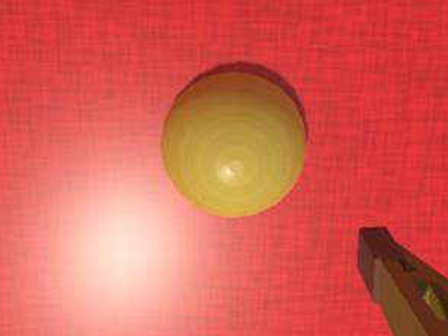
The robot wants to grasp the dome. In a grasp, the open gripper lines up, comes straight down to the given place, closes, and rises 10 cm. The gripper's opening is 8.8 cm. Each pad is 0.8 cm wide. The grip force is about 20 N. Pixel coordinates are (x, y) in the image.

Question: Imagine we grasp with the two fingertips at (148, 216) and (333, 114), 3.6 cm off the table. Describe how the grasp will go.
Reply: The fingers miss it, and close on air.
